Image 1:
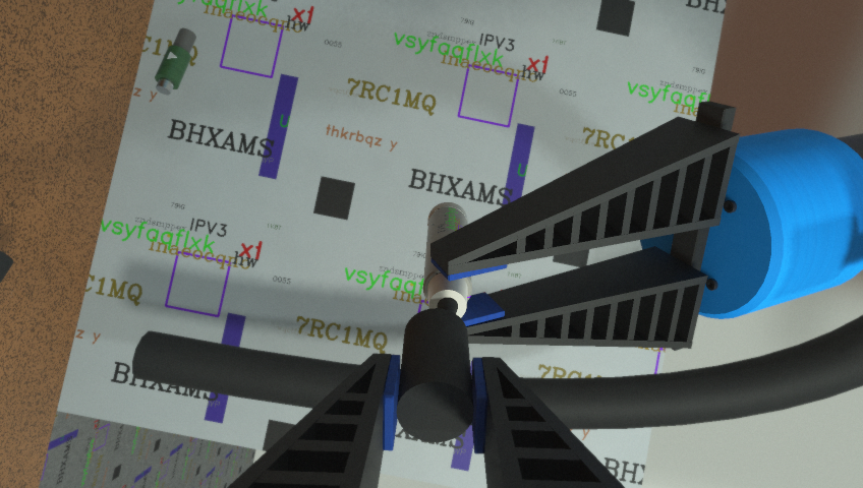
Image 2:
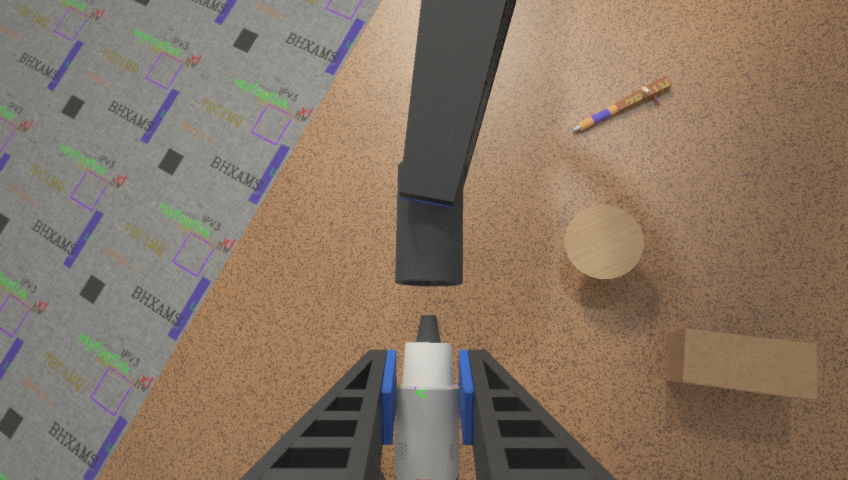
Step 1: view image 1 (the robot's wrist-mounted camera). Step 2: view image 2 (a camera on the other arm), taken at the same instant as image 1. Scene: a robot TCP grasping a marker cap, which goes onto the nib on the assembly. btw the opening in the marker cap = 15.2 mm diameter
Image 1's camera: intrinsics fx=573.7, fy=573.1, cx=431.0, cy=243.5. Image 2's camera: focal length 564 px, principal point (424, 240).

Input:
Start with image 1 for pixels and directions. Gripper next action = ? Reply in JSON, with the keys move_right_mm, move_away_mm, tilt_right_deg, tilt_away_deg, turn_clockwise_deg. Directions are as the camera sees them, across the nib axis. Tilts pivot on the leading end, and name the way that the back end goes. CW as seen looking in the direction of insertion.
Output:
{"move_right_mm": 3.5, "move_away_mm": -0.2, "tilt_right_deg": -1, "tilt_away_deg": 0, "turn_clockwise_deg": 0}
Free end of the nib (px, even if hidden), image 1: (447, 318)
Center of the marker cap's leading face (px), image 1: (436, 335)
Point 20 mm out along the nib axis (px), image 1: (447, 356)
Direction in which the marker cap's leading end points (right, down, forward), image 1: [0.01, -0.42, 0.91]
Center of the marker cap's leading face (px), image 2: (428, 283)
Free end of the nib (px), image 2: (428, 315)
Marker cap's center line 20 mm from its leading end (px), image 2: (429, 214)
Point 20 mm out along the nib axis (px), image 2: (429, 243)
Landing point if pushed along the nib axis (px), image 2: (428, 315)
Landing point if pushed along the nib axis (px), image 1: (436, 318)
